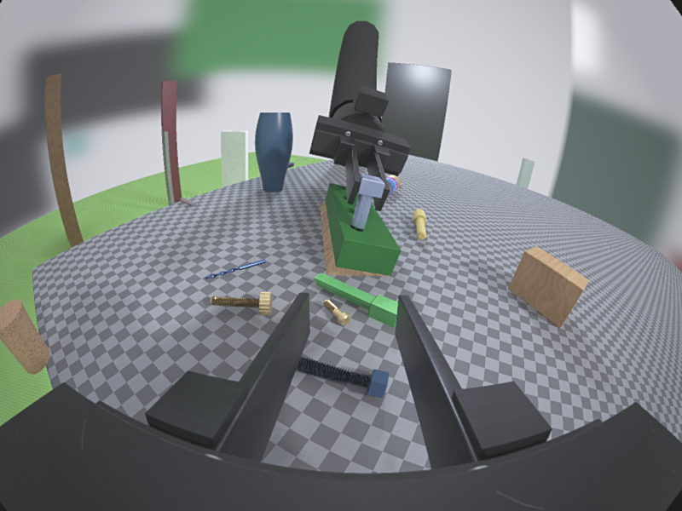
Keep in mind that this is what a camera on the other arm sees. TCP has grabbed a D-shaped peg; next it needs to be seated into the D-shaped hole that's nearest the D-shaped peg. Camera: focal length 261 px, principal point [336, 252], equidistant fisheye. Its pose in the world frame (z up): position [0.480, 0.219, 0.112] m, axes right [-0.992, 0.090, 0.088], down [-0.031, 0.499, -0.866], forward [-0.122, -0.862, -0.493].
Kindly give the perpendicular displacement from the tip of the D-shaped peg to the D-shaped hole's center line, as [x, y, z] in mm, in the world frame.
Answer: [0.3, 0.7, 0.1]
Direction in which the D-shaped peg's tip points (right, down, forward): [-0.21, 0.86, 0.47]
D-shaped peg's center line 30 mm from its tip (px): [368, 190]
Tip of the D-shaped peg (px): [358, 225]

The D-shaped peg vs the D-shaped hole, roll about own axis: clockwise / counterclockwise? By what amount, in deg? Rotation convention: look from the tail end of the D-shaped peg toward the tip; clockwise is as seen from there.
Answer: Can't tell exactly from this view: somewhere between 13° clockwise and 17° counterclockwise. A closer look or another angle would help.

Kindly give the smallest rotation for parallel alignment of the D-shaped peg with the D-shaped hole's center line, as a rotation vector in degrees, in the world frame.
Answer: [0, -2, 0]
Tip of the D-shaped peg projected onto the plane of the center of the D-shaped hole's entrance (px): [358, 227]

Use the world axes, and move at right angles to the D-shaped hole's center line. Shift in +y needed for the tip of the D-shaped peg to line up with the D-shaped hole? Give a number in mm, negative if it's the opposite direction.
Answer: +0.7

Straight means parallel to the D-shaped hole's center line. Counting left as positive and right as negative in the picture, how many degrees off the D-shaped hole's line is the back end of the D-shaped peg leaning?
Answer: 2°

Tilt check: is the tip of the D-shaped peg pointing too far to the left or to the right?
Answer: right
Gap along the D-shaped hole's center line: 2.0 mm
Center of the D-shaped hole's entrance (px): [358, 227]
